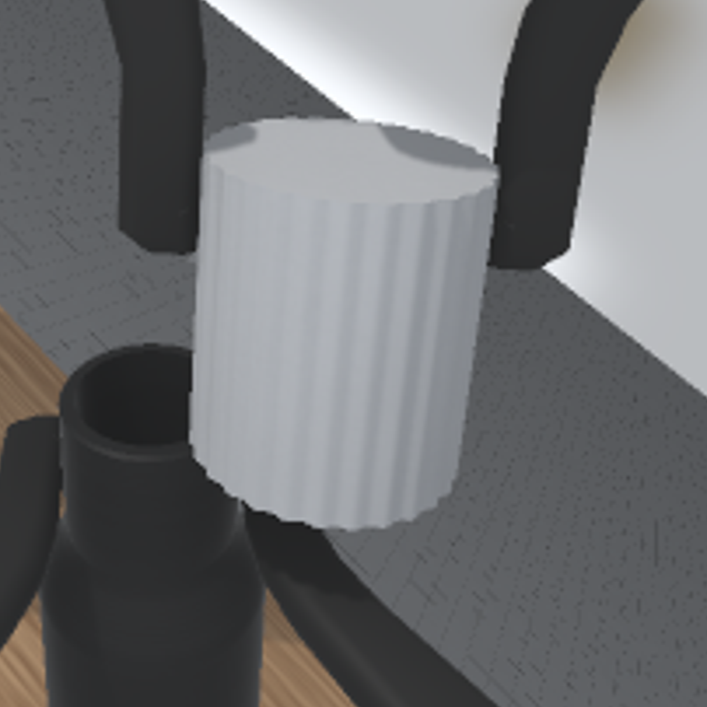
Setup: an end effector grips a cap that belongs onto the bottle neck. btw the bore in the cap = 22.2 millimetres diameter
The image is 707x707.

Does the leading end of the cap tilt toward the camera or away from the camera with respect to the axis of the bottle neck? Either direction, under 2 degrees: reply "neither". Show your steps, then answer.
If it were straight, the cap would be seen about 50° from end-on
It's seen about 57° from end-on
Its back end leans 57 - 50 = 7° away from the camera, so its leading end points toward the camera
So: Toward
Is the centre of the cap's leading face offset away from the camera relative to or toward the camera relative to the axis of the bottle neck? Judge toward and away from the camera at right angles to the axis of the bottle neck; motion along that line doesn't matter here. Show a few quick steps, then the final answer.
Leading end at [320, 440], bottle neck at [150, 394]
Gap along the axis ≈ 1.7 mm
Pushed straight on, it lands at [319, 453]
Its miss has a component of 49.1 px toward the camera
Scale that way ≈ 5.96 px/mm
Offset = 49.1 / 5.96 = 8.2 mm
So: Toward
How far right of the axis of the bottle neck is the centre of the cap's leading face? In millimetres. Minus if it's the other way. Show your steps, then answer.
Leading end at [320, 440], bottle neck at [150, 394]
Gap along the axis ≈ 1.7 mm
Pushed straight on, it lands at [319, 453]
Its miss has a component of 170.8 px right
Scale that way ≈ 9.05 px/mm
Offset = 170.8 / 9.05 = 18.9 mm
So: 18.9
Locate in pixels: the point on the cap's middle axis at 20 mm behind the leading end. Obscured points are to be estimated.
[336, 265]
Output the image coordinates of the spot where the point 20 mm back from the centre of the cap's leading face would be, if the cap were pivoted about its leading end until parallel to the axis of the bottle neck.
[333, 276]
